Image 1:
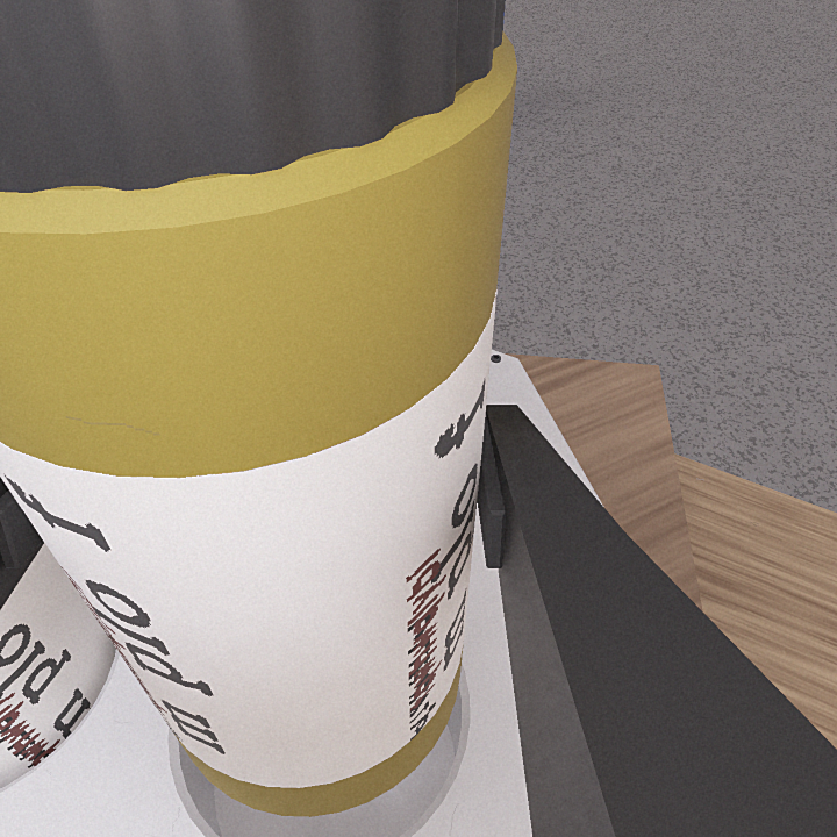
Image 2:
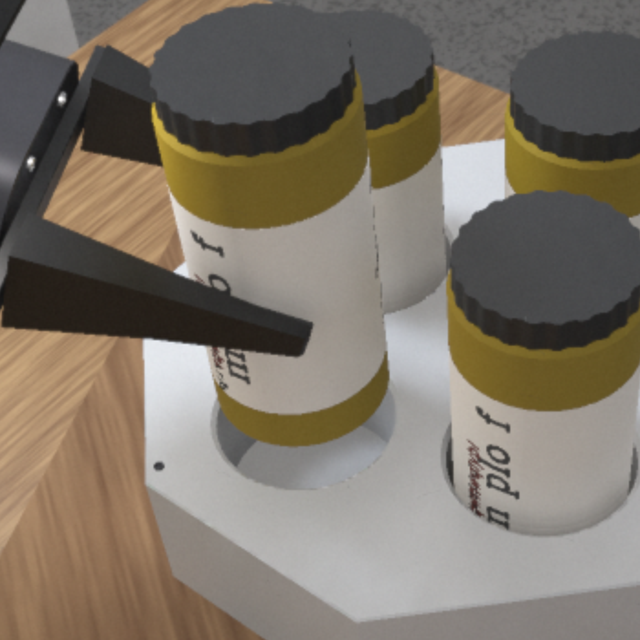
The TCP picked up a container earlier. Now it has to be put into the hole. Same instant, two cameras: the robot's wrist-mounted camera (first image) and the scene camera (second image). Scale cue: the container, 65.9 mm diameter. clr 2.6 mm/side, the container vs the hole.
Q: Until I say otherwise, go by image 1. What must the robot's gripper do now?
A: It's lined up and straight, so slide it straight in.
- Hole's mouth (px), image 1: (321, 704)
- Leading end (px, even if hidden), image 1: (319, 662)
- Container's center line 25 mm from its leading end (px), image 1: (306, 609)
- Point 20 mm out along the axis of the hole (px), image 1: (312, 668)
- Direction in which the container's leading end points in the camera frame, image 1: [0.00, 0.70, 0.72]
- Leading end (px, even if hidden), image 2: (303, 382)
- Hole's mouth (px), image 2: (305, 413)
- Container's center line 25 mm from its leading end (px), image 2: (295, 337)
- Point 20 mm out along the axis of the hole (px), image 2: (300, 379)
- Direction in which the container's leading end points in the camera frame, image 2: [0.11, 0.67, 0.73]
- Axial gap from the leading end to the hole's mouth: 19.9 mm
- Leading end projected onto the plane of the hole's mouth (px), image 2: (308, 416)
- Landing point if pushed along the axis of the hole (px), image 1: (327, 698)
